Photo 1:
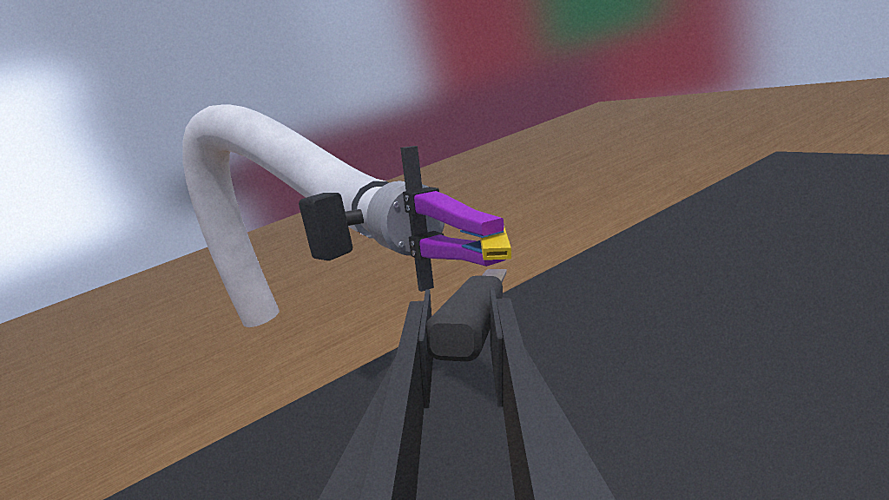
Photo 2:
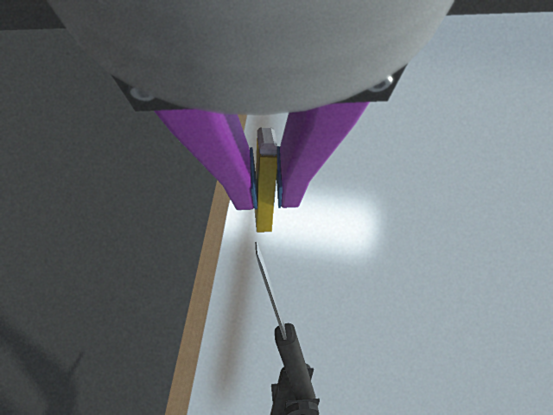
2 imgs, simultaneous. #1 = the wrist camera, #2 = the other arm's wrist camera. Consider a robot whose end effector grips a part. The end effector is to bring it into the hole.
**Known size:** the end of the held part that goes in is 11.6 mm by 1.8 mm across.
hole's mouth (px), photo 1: (497, 253)
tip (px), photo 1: (497, 269)
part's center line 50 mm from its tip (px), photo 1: (488, 283)
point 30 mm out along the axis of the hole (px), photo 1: (501, 273)
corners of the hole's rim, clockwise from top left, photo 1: (486, 252), (507, 251), (507, 255), (487, 256)
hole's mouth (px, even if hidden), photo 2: (263, 220)
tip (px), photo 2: (256, 247)
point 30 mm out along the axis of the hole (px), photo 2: (260, 261)
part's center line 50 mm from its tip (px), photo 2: (278, 313)
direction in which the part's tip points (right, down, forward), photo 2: [-0.23, -0.84, -0.49]
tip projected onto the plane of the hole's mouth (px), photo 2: (257, 222)
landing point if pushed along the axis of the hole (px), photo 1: (495, 258)

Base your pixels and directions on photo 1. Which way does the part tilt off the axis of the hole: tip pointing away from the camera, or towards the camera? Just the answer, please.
away

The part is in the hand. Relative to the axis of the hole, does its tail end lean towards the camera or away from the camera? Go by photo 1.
towards

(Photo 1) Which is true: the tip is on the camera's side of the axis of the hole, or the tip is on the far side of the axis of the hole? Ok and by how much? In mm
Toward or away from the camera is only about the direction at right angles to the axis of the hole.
far side, 2.7 mm

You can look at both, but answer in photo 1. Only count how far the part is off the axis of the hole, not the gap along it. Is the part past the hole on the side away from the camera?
Yes

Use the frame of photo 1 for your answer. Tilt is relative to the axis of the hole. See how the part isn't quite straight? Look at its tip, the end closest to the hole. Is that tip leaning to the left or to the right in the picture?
Right

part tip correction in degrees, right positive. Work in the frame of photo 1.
-6
